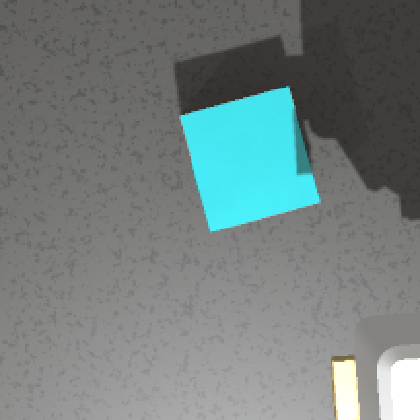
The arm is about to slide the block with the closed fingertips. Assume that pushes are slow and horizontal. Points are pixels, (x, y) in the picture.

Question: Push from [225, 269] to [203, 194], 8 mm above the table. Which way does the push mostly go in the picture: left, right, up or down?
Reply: up

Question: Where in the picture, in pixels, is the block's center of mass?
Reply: [248, 157]

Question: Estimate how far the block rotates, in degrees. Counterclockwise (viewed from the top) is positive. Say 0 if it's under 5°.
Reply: -17
